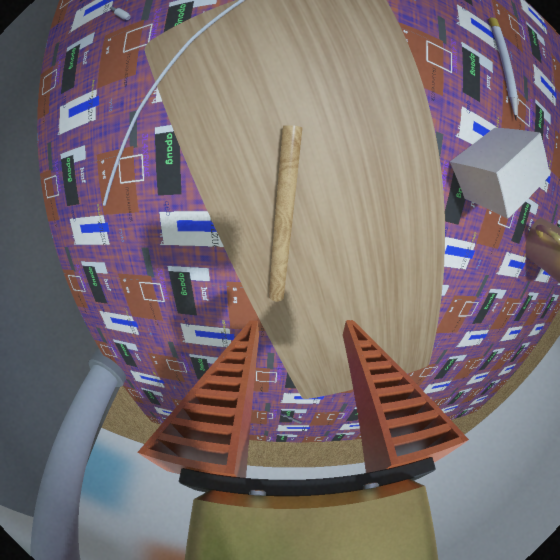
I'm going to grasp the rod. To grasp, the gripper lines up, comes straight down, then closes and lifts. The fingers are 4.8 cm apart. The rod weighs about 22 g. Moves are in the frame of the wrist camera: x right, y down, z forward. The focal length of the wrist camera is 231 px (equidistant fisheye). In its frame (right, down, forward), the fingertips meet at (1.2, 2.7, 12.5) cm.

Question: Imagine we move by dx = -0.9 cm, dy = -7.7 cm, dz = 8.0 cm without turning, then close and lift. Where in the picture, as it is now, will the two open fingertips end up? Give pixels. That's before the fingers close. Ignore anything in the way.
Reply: (256, 224) and (309, 224)

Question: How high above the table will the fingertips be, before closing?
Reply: 1.4 cm

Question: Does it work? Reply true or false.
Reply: false

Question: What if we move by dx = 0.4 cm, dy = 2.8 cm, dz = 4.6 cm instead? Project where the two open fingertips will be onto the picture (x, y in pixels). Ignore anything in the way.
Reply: (269, 351) and (331, 350)

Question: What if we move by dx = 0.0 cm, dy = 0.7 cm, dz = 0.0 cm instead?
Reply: (258, 339) and (343, 339)
